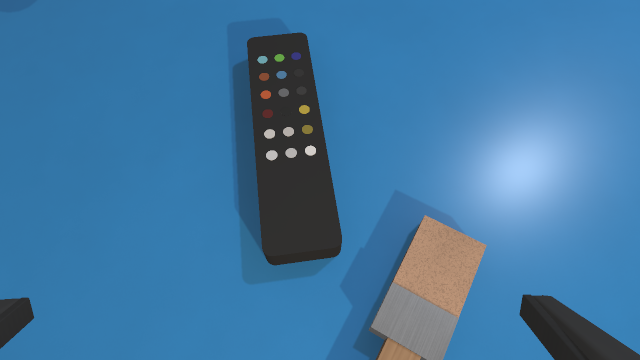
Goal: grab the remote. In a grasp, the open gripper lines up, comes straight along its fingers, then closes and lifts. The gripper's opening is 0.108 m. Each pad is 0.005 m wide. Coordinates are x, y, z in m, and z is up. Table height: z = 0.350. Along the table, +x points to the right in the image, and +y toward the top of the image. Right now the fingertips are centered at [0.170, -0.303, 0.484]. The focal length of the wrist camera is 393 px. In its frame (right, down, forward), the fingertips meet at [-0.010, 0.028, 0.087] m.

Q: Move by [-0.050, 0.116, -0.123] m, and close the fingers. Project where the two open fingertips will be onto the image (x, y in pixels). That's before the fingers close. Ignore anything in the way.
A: [142, 154] and [311, 152]

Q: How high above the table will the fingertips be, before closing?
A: 0.011 m

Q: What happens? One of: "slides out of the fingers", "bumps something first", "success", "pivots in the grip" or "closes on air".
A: bumps something first
